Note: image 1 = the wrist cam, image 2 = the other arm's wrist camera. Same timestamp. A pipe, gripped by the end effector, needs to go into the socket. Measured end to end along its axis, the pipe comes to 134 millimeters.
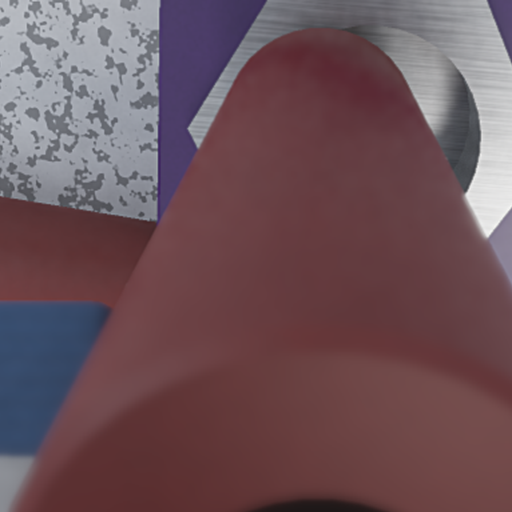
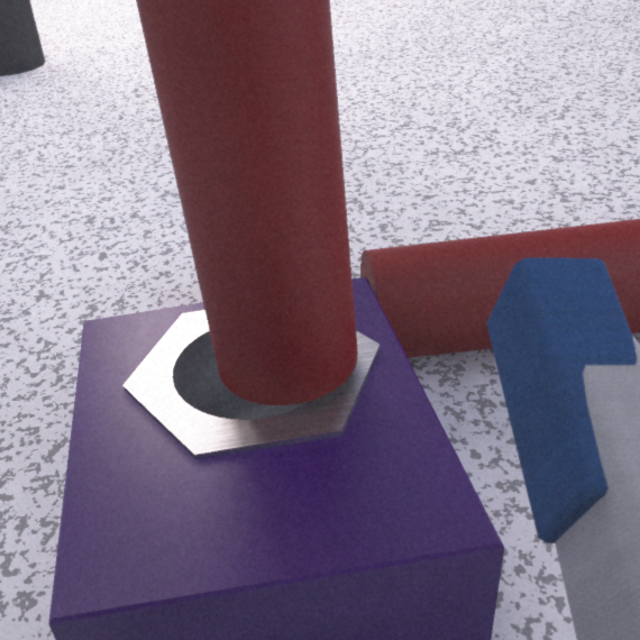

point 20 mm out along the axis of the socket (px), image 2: (242, 291)
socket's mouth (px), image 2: (252, 364)
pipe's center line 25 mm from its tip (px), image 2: (272, 264)
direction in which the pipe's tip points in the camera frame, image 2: [0.16, 0.81, 0.57]
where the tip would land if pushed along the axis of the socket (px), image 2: (287, 364)
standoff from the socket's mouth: 0.2 cm
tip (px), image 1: (320, 130)

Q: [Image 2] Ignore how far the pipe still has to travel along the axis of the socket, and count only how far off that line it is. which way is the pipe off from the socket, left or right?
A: right

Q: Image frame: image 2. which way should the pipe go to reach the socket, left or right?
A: left

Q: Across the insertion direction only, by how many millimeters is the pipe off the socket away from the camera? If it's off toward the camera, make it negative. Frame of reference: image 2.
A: -1 mm

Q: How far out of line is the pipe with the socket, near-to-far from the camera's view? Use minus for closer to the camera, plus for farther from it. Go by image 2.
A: -1 mm

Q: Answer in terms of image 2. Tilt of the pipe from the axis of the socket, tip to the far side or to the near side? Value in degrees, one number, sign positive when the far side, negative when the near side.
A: 0.5
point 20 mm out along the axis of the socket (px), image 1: (367, 170)
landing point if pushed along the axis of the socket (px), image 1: (320, 128)
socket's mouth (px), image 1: (367, 143)
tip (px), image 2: (287, 358)
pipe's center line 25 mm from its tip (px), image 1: (319, 162)
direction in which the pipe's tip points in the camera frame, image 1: [0.00, -0.42, 0.91]
